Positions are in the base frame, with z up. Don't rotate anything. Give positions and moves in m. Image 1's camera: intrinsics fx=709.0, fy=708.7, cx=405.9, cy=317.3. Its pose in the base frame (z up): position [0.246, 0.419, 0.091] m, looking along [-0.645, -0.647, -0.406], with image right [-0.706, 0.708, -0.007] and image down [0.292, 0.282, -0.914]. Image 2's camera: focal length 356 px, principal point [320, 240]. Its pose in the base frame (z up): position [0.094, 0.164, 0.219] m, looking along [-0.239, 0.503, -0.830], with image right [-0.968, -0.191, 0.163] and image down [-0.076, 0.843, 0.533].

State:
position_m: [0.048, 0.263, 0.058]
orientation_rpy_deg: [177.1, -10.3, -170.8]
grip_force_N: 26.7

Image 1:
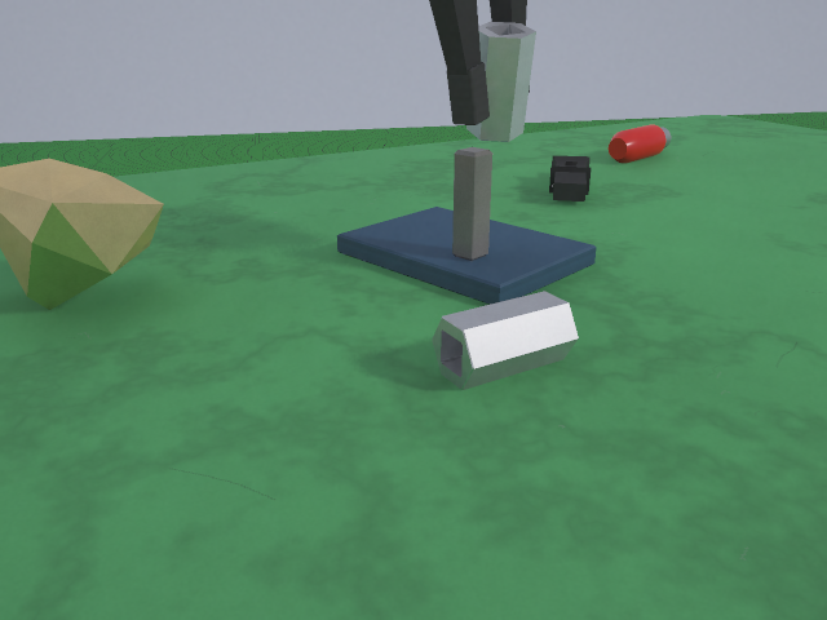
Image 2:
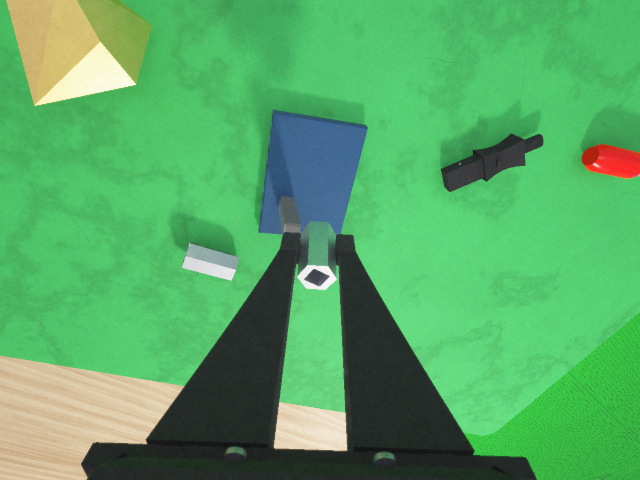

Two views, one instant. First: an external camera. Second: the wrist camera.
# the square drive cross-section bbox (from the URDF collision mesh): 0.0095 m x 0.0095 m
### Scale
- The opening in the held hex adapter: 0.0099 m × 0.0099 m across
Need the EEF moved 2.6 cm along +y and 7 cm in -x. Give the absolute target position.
[-0.022, 0.289, 0.058]
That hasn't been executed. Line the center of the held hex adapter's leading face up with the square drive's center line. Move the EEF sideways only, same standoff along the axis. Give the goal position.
[0.062, 0.266, 0.058]
